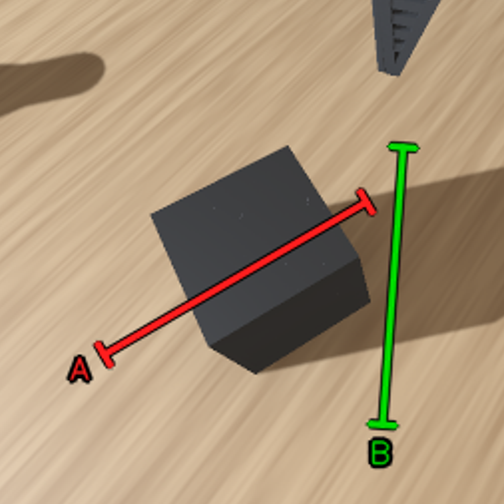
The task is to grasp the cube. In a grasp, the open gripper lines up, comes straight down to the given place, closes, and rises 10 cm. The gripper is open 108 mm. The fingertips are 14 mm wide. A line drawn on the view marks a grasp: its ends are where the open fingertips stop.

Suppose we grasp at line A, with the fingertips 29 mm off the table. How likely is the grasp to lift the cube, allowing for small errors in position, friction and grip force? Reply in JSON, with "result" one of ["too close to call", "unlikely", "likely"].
{"result": "likely"}
